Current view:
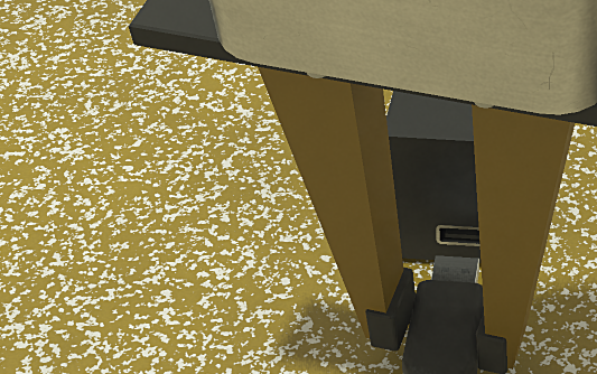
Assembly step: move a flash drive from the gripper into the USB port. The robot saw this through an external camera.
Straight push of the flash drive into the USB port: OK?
Yes. It's lined up and straight, so slide it straight in.
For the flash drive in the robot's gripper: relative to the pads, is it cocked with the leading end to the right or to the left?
left
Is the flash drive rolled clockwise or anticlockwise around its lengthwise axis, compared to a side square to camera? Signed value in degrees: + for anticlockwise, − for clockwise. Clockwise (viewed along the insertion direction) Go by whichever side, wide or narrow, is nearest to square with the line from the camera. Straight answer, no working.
8.0
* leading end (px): [457, 262]
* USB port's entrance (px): [462, 235]
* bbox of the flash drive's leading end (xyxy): [435, 254, 479, 270]
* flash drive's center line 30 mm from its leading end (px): [444, 340]
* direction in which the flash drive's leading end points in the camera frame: [0.08, -0.61, 0.78]
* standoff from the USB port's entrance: 11 mm
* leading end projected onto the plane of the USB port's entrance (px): [462, 235]
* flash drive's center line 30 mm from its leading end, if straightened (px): [444, 341]
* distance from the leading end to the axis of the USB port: 0 mm
